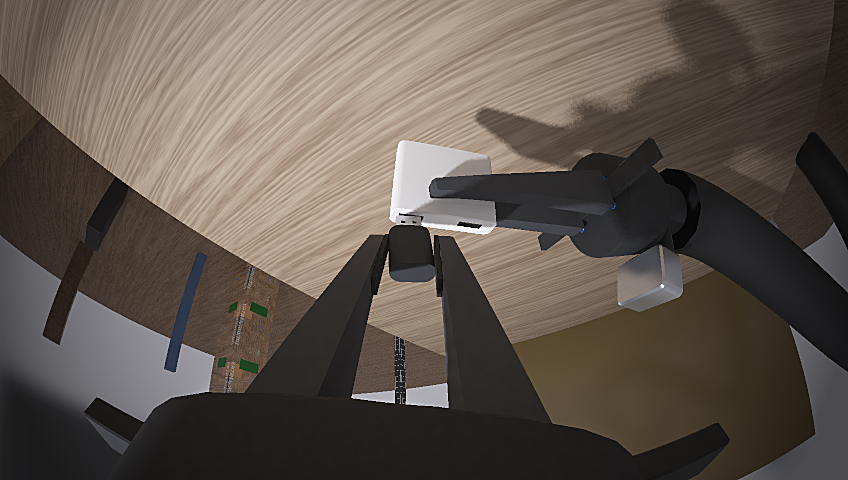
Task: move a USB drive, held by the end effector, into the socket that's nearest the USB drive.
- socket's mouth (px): (410, 217)
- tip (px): (407, 219)
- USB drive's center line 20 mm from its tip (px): (410, 244)
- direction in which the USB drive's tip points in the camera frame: [-0.09, -0.59, 0.81]
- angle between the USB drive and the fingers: 16 degrees
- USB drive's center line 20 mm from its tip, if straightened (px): (405, 258)
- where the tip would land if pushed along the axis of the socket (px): (408, 215)
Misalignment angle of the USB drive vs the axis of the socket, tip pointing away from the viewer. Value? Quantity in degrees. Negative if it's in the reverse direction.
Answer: 29
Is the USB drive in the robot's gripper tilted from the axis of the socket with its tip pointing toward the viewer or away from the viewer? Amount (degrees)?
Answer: away, 29 degrees
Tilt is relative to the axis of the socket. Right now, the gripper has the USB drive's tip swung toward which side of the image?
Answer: Left
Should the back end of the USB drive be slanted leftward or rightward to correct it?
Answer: It should be slanted leftward.
